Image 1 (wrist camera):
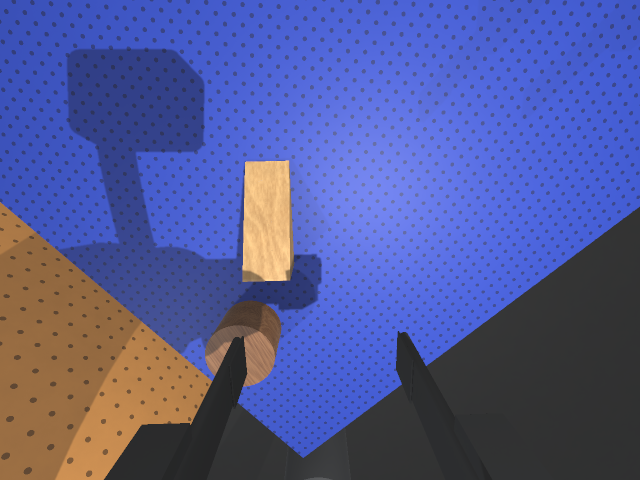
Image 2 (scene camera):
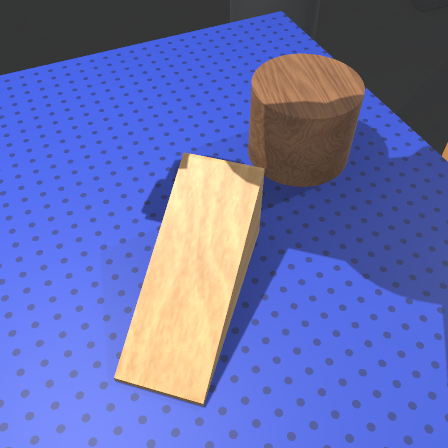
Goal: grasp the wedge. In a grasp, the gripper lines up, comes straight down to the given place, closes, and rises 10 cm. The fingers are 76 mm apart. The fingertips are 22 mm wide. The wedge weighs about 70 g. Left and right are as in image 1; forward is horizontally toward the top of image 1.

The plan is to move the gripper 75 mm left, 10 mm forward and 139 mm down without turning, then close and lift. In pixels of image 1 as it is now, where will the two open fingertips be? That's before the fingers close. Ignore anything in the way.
(201, 256) and (280, 253)

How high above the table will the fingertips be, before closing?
22 mm

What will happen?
A finger hits the wedge on the way in.

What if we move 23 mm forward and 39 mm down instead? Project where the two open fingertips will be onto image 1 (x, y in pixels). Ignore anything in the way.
(258, 281) and (381, 278)

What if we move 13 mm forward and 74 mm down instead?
(268, 277) and (370, 275)

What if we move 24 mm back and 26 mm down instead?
(258, 363) and (382, 359)

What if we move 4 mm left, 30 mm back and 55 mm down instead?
(260, 344) and (366, 341)
